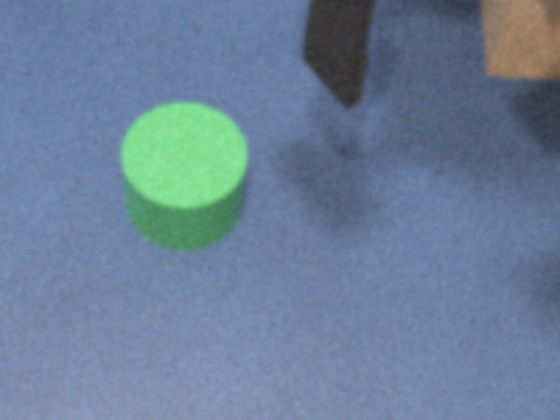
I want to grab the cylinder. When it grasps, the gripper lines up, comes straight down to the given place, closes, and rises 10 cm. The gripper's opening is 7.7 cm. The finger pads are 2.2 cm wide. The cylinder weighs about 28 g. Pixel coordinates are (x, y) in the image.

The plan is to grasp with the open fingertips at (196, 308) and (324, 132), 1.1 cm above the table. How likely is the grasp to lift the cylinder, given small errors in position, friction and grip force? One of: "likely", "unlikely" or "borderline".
unlikely
